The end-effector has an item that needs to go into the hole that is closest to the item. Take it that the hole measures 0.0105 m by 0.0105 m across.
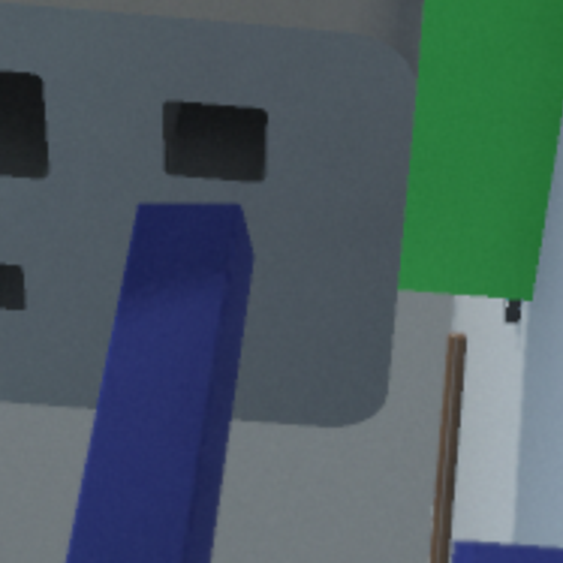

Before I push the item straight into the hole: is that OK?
No. Swing the item's rear end 2° left and 11° toward the camera, pivoting on its leading end. Roll it 7° clockwise, as seen from its rear end. Shift the item 1 mm toward the camera. Then slide it straight in.
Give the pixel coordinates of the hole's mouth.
(214, 142)
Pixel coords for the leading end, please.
(197, 231)
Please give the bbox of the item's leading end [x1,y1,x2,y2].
[136, 202, 255, 259]
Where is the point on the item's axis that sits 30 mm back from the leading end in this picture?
(144, 538)
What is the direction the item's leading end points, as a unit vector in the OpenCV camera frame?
[0.03, -0.72, 0.70]
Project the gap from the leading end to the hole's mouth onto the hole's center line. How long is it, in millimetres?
12 mm
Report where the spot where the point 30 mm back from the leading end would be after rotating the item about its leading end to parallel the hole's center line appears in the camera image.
(138, 503)
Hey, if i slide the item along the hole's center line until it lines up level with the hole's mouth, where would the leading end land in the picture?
(215, 147)
